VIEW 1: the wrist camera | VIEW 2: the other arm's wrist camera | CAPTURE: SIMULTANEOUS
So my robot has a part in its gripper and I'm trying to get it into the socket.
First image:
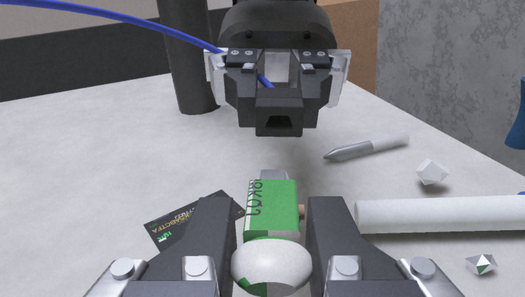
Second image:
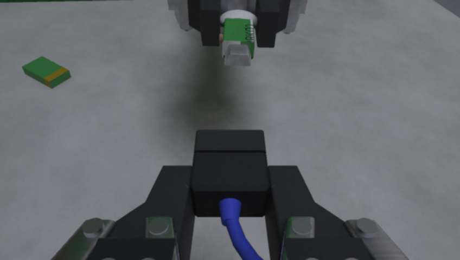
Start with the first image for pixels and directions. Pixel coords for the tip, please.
(273, 176)
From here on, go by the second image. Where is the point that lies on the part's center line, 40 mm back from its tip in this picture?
(238, 20)
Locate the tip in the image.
(238, 60)
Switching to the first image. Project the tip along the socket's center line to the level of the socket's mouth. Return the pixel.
(271, 113)
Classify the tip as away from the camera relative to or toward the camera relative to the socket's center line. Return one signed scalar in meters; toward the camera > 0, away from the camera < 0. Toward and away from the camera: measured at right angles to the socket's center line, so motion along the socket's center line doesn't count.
0.0048
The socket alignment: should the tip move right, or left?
Right
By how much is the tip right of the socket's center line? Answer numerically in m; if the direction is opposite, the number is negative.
-0.0034
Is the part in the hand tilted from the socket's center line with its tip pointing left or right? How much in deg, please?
Right, 1°
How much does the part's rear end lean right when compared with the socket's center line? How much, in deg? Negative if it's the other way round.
-1
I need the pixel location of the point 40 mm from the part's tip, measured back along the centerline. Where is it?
(271, 268)
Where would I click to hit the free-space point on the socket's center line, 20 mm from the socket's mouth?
(280, 143)
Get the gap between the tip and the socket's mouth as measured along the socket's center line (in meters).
0.0498 m
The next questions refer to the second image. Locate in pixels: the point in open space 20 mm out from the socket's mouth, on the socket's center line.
(230, 109)
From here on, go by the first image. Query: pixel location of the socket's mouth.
(279, 122)
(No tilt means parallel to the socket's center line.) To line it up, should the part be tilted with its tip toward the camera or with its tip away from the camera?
Tilt it 2° with its tip toward the camera.
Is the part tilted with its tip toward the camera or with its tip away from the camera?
It's tilted 2° with its tip away from the camera.
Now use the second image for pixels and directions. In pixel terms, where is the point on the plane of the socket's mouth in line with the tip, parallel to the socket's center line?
(240, 136)
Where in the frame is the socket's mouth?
(230, 145)
